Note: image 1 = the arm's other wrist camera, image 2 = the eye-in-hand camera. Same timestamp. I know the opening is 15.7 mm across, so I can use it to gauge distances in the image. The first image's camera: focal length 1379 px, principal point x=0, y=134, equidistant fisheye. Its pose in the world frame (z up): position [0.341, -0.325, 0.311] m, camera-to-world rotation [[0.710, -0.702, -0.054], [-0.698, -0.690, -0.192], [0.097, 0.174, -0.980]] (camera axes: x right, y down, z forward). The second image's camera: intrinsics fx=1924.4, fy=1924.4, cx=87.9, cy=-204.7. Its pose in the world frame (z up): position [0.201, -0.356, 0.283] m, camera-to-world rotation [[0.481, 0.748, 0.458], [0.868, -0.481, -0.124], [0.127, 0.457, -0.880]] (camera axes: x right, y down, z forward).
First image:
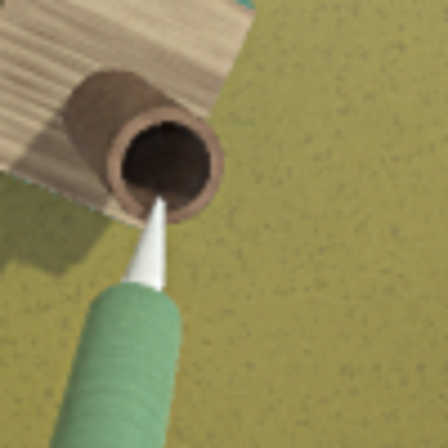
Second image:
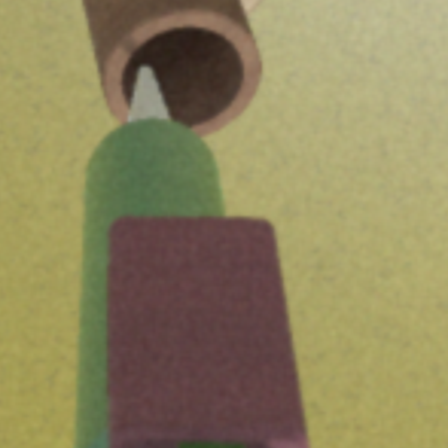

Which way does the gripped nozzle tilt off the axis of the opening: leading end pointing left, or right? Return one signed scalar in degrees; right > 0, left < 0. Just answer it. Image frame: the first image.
17
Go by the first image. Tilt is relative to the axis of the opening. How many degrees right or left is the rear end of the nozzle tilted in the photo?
17° left.
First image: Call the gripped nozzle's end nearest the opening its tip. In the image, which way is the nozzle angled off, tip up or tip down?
Tip up
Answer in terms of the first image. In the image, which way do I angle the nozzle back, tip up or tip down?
Tip down
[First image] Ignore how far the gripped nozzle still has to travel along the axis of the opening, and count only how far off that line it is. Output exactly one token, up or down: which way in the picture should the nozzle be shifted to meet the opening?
up
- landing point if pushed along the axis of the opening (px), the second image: x=142, y=61
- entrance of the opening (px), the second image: x=182, y=78
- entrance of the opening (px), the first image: x=166, y=167
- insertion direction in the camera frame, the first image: [-0.10, -0.17, 0.98]
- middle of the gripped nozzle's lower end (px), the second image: x=145, y=72
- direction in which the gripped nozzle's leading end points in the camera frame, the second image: [0.01, -0.14, 0.99]
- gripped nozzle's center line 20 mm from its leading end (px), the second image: x=148, y=122
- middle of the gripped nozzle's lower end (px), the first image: x=159, y=204
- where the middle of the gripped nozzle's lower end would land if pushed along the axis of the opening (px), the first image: x=156, y=200
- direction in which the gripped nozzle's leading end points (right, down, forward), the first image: [0.19, -0.38, 0.90]
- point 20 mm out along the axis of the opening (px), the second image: x=212, y=178
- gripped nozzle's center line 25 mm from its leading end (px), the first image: x=144, y=274
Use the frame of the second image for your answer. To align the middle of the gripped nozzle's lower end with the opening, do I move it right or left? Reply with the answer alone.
right
